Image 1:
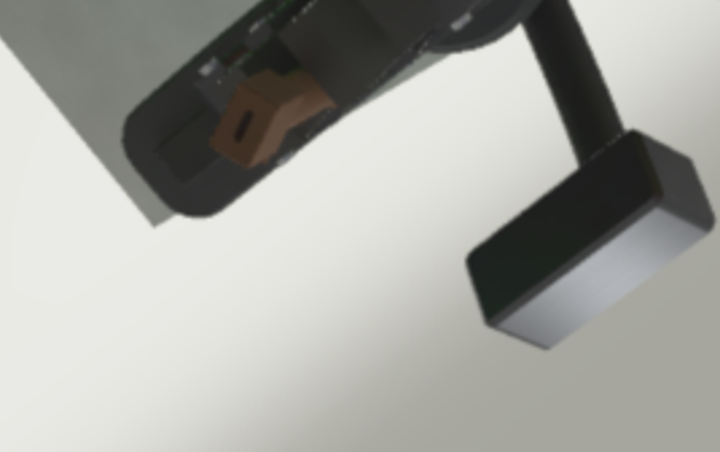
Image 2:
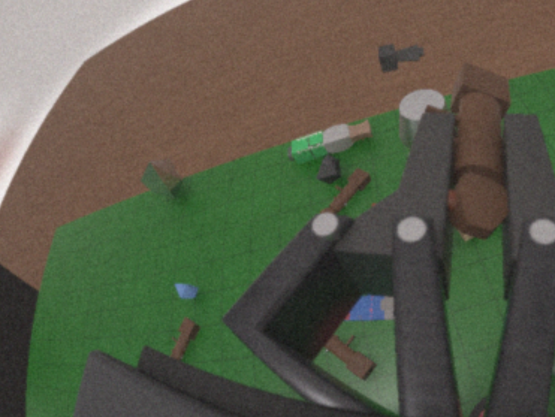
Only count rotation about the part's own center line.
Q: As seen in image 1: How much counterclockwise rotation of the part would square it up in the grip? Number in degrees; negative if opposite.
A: -23

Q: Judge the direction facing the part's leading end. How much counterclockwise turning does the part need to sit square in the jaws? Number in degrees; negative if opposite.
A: -23

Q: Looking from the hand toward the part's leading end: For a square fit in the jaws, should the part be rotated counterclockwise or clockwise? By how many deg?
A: counterclockwise, 23°

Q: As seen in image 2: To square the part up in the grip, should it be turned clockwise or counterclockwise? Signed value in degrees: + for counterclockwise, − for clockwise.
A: +23
